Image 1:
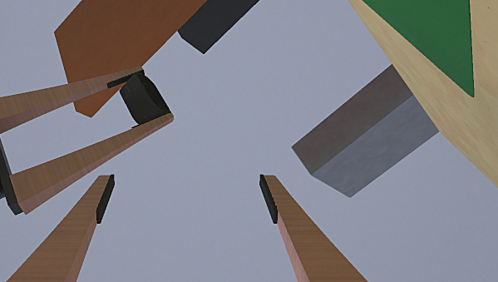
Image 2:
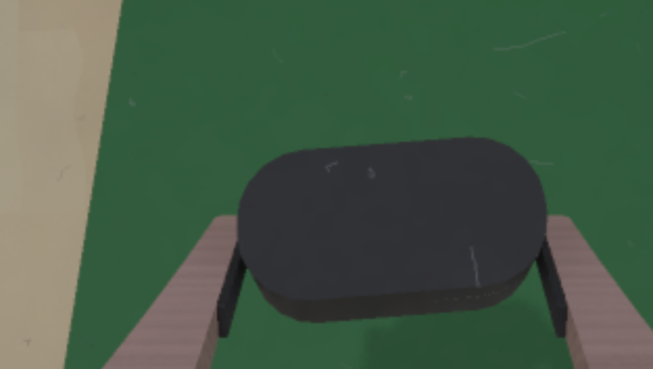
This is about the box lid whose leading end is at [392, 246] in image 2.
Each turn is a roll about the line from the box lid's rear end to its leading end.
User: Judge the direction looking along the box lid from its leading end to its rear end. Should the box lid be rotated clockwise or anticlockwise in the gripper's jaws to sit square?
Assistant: anticlockwise
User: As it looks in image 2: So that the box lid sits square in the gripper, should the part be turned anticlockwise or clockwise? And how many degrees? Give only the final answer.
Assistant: 5 degrees clockwise
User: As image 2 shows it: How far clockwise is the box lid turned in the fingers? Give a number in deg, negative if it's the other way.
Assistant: -5
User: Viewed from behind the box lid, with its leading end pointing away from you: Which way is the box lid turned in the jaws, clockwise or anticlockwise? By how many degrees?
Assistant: 5 degrees anticlockwise
